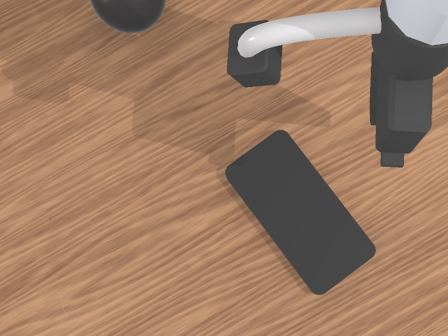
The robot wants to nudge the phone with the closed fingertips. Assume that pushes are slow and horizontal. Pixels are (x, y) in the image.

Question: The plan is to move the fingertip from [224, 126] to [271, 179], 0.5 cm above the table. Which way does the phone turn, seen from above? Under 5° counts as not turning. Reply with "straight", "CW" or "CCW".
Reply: straight
